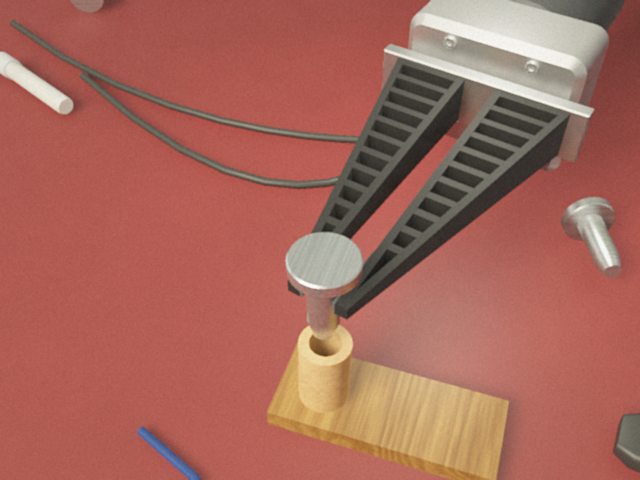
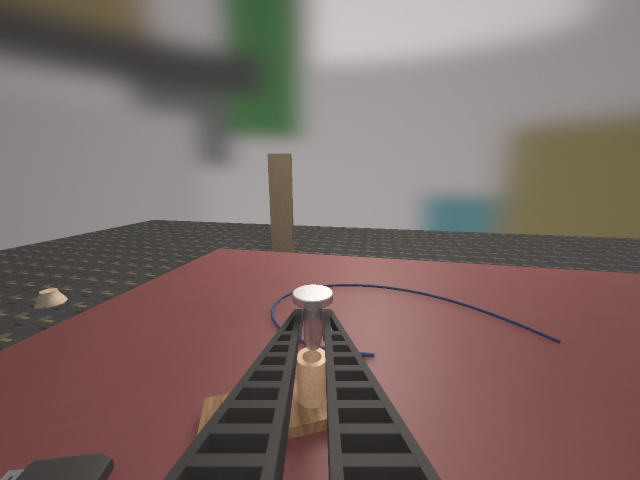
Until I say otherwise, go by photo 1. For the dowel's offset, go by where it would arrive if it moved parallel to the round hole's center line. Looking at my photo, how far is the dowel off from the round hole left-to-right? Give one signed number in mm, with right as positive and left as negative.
-0.7 mm
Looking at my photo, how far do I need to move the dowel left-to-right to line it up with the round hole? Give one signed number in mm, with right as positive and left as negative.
+0.7 mm
